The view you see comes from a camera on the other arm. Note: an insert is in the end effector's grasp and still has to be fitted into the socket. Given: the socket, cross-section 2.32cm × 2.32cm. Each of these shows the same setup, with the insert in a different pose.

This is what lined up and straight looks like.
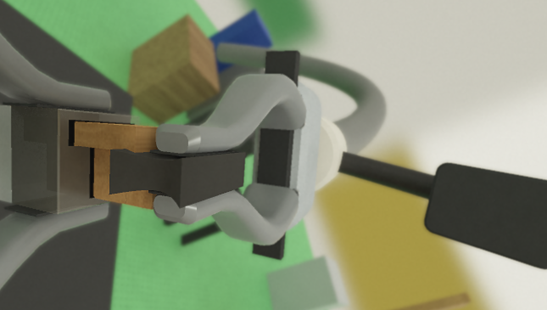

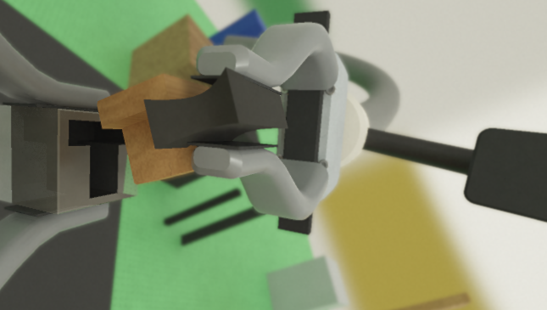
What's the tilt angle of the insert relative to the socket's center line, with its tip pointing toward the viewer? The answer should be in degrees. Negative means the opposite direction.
-2
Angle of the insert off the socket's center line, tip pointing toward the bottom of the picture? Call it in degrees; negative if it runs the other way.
+19
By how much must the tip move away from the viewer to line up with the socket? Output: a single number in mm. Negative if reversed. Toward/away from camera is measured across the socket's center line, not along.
+2.6
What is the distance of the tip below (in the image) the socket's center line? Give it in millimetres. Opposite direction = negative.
-5.5
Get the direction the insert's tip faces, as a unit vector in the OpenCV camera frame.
[-0.90, 0.22, 0.37]

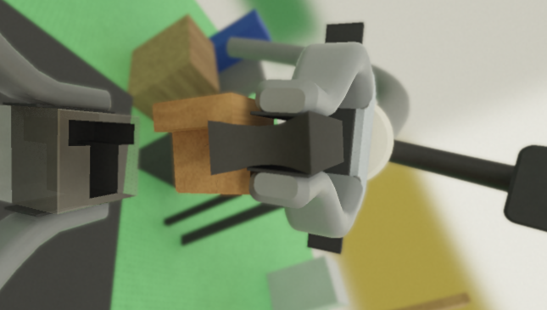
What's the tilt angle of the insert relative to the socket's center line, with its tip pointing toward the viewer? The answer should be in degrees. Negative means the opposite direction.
-4
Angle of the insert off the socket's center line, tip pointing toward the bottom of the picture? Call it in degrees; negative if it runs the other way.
+7
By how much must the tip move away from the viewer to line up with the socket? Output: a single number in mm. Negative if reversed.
+1.0
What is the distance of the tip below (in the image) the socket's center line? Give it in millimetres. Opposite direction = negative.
-5.7
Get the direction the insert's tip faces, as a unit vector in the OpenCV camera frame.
[-0.91, 0.03, 0.42]

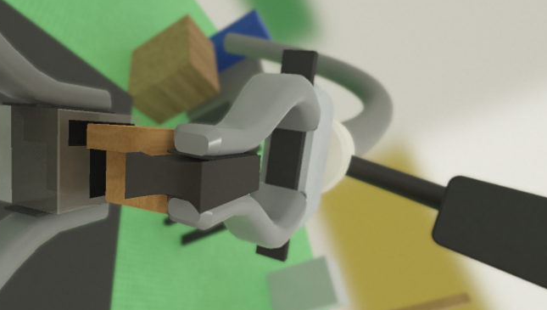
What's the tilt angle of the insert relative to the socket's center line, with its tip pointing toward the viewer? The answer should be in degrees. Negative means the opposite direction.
0
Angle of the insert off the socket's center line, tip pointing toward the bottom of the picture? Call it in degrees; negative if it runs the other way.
0
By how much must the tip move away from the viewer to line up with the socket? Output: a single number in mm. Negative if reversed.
+0.3
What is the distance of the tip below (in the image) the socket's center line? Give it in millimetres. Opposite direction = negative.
+0.3
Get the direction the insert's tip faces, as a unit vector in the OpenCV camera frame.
[-0.93, -0.10, 0.36]

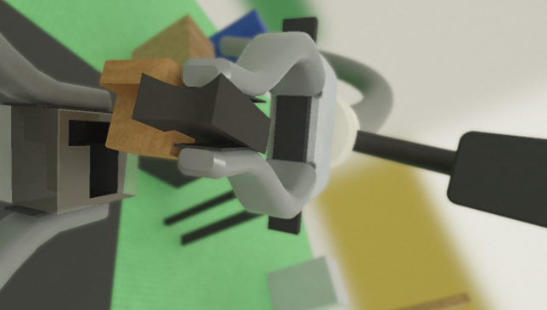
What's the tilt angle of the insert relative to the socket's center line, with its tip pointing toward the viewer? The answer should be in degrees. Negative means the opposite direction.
0
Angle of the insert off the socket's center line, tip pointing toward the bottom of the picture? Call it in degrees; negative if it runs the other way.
0
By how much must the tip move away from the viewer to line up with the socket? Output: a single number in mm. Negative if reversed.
+1.2
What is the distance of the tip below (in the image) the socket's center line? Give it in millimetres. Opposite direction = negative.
-14.3
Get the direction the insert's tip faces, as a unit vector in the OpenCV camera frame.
[-0.93, -0.10, 0.36]

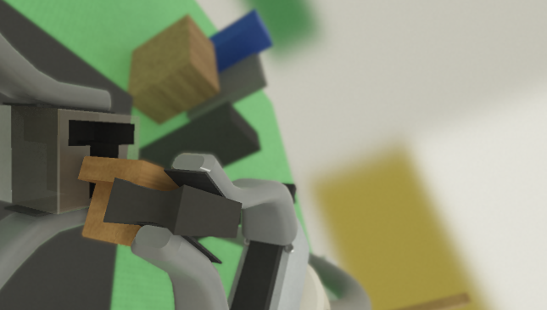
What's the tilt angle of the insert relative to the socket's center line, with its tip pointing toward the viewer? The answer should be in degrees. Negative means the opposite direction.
-1
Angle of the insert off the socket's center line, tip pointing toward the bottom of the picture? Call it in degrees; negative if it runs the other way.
+3
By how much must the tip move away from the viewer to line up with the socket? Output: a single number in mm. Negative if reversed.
-2.9
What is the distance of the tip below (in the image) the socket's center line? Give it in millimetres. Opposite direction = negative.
+12.4
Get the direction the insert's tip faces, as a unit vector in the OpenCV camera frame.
[-0.93, -0.06, 0.36]

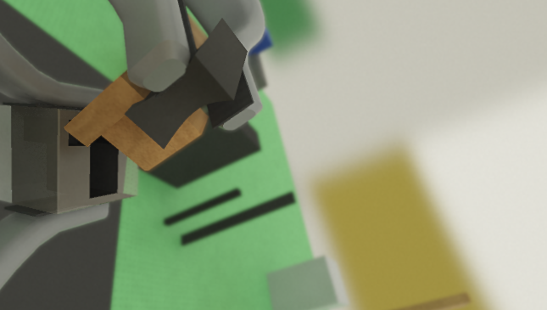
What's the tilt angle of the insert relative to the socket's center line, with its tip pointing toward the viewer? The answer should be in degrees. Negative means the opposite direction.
-7
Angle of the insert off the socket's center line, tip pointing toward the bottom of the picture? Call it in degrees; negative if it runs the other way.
+33
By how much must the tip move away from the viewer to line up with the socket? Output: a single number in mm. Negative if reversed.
+5.2
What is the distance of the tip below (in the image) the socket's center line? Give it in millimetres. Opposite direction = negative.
-7.2
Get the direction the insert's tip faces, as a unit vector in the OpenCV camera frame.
[-0.80, 0.46, 0.38]

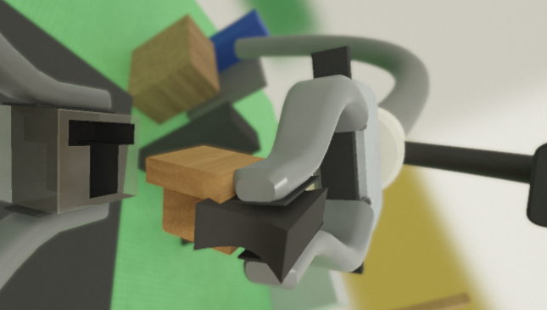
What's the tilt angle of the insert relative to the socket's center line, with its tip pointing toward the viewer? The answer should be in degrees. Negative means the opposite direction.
-1
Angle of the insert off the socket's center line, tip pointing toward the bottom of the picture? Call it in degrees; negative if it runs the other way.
-5
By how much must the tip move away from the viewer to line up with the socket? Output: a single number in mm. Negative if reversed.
-2.1
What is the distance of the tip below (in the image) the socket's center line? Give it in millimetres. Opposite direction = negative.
+5.3
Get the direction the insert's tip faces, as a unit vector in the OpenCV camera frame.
[-0.90, -0.19, 0.39]
